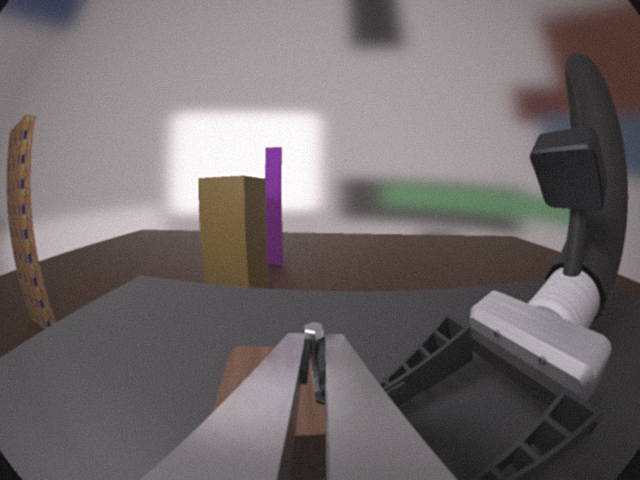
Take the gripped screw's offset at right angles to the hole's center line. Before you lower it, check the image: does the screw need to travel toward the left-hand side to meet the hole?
No
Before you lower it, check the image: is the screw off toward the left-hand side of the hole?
Yes
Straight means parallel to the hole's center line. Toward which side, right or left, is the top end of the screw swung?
left
